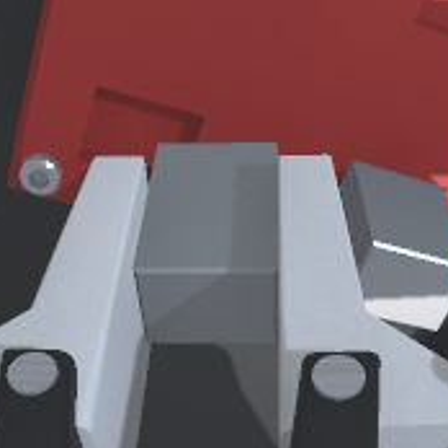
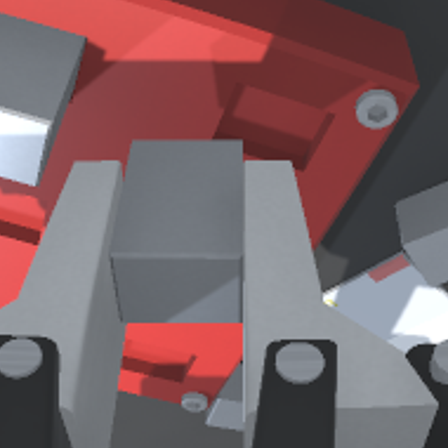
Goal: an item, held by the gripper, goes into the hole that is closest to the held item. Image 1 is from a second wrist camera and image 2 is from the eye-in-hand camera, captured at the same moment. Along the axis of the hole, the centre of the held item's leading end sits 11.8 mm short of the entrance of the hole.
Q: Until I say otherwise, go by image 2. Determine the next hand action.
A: Tilt the item's tail end 6 deg away from the camera, pivoting on its leading end. Turn it 20 deg clockwise, as seen from its tail end. Move the item 13 mm right. Then push it straight in.
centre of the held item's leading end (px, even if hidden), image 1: [219, 178]
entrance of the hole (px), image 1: [139, 138]
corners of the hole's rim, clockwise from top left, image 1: [96, 85], [205, 116], [181, 188], [77, 160]
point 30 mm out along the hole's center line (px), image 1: [113, 255]
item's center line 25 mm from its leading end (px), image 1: [208, 306]
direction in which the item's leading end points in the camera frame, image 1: [0.00, -0.62, 0.79]
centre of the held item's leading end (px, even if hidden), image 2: [188, 173]
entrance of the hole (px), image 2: [271, 129]
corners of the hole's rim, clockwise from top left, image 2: [236, 82], [336, 114], [303, 171], [209, 143]
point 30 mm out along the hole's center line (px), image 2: [271, 266]
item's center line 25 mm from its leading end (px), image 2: [178, 289]
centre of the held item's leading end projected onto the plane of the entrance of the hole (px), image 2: [195, 125]
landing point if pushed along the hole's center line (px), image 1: [221, 138]
